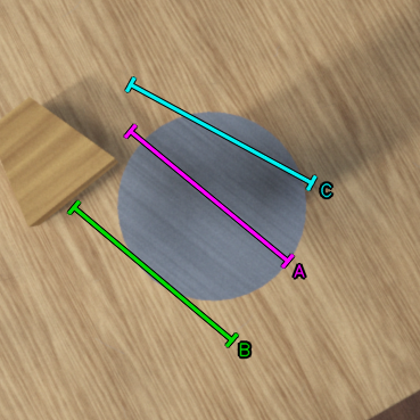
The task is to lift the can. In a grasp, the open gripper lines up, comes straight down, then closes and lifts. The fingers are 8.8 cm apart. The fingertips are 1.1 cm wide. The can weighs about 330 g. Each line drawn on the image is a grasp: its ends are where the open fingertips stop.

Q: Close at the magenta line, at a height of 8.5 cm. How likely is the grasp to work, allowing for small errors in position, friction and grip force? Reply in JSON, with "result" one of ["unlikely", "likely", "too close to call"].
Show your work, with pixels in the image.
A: Open fingertips: [130, 131] and [287, 261]
Way in: clear.
The fingers overlap it by 3.7 cm from their tips.
Width at the pads: 6.5 cm
Once gripped, the pads press on it head-on.
Weight: about 330 g
Center of mass: [197, 205], 0.5 cm horizontally from the middle of where it's gripped
The pads can hold that.
Answer: {"result": "likely"}
